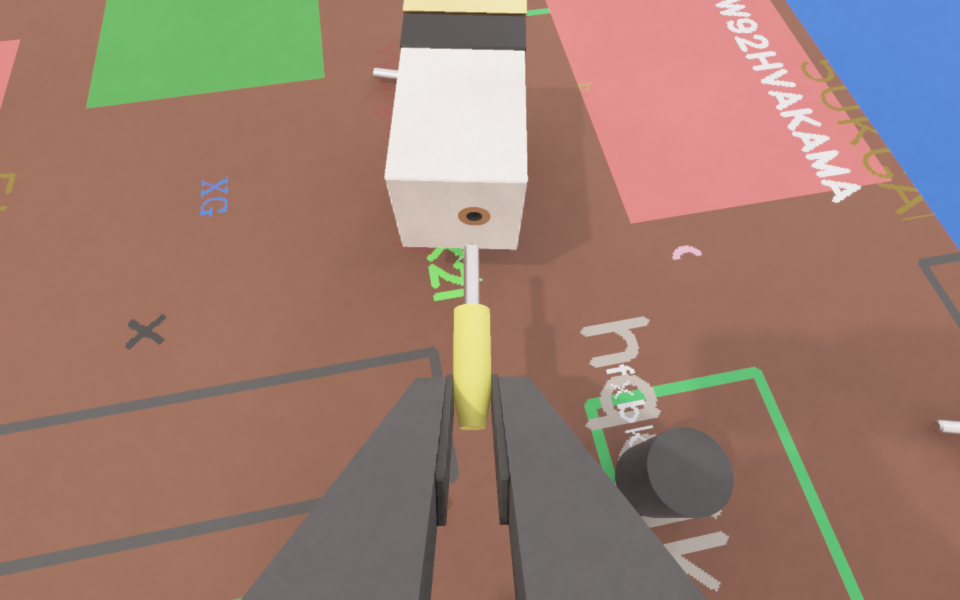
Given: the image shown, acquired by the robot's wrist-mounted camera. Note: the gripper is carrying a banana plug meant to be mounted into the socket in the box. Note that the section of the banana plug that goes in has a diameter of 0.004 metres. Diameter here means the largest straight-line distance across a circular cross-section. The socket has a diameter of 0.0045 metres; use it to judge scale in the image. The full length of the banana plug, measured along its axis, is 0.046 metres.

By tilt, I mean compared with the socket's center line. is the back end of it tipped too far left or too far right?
right

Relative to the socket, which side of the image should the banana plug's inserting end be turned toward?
Right

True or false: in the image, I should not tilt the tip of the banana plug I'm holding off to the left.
True

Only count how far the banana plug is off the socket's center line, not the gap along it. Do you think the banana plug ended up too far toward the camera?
Yes

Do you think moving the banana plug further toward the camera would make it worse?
Yes
